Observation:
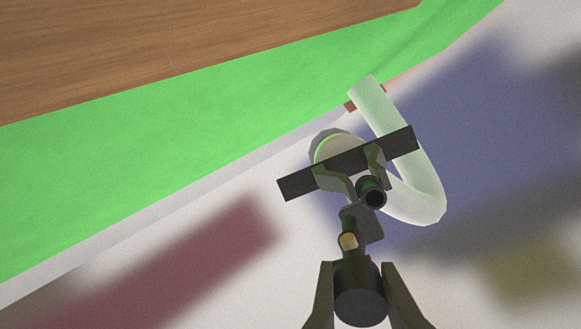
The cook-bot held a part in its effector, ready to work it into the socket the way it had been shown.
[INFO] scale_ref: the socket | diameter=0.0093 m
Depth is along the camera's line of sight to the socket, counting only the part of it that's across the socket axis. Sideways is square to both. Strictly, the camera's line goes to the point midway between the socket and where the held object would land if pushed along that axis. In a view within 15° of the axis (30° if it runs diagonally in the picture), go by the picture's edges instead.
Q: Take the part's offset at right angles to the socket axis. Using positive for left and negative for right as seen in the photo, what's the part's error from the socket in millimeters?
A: +16 mm

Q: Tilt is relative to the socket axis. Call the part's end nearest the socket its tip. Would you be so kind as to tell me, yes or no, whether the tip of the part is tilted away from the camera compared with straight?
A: No

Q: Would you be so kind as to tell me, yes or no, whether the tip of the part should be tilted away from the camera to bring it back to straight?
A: Yes

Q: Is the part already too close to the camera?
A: No

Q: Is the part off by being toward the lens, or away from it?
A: Away from the lens, 6 mm.

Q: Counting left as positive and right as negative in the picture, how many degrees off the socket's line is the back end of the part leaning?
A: 4°
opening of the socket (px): (374, 198)
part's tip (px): (349, 221)
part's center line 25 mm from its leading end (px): (353, 254)
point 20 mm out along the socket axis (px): (382, 211)
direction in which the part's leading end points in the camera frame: [0.13, -0.36, 0.92]
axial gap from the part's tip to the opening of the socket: 5 mm
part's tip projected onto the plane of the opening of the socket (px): (349, 218)
